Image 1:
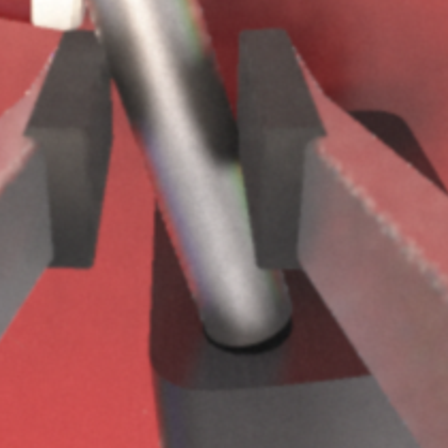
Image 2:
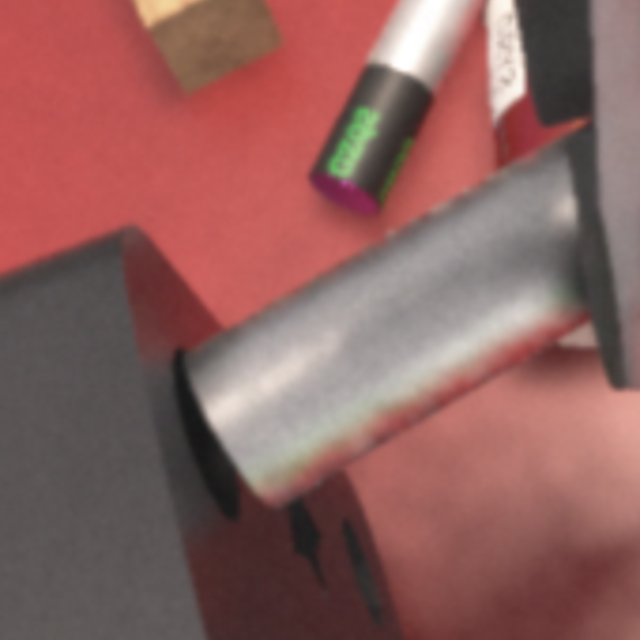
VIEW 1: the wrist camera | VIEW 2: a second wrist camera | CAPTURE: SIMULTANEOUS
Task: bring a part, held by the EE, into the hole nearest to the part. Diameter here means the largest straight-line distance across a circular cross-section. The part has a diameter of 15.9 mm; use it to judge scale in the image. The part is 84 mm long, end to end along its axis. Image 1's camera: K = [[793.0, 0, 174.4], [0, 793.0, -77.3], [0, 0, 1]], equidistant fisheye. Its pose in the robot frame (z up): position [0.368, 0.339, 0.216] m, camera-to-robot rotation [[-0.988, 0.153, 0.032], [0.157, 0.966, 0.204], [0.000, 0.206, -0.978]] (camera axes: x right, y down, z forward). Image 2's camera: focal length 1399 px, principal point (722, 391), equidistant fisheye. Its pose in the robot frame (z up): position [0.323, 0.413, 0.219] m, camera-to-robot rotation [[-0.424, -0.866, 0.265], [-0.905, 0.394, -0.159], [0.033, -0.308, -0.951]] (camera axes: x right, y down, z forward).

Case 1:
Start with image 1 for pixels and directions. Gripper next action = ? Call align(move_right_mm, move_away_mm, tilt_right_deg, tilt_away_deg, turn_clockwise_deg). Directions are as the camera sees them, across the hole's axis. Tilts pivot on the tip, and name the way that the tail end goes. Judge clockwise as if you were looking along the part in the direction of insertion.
align(-0.1, -0.8, 13, 1, 0)
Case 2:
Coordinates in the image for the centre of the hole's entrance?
(247, 325)
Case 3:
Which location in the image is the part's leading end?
(248, 314)
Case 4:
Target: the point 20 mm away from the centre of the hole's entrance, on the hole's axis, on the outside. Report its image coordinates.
(245, 236)
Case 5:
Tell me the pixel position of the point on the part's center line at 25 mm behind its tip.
(210, 206)
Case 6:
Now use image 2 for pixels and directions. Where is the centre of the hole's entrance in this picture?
(207, 434)
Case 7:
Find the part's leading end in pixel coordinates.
(230, 431)
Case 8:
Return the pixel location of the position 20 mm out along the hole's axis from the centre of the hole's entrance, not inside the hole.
(420, 362)
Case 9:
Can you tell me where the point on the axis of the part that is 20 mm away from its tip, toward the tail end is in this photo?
(423, 316)
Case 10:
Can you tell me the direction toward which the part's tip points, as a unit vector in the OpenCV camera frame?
[-0.84, 0.51, -0.19]
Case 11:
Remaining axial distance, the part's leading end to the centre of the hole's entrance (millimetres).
2 mm
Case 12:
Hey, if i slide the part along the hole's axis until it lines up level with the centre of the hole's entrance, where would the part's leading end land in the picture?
(210, 438)
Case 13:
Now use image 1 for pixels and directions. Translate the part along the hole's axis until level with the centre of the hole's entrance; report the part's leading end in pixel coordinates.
(248, 322)
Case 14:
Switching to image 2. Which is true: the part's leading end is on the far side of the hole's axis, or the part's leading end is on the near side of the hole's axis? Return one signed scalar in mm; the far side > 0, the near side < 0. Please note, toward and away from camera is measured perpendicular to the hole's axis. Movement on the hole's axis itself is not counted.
1
